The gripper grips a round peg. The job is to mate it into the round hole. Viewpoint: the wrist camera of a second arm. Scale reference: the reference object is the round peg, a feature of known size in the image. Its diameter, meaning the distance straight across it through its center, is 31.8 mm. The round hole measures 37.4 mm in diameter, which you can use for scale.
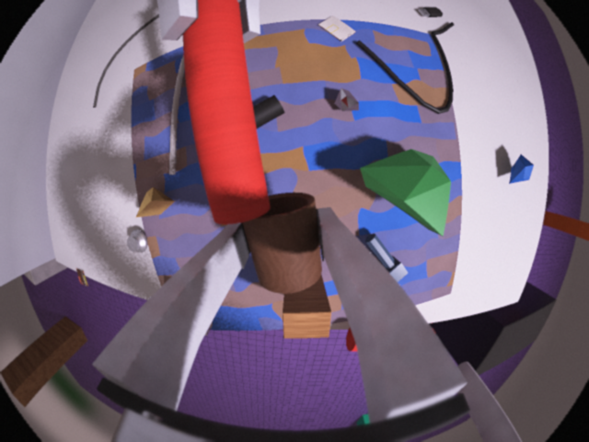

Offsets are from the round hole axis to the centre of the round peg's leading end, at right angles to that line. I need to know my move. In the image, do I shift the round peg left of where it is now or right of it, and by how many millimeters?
Right of it, 21 mm
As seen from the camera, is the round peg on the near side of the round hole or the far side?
near
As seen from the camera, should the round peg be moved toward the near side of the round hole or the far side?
far
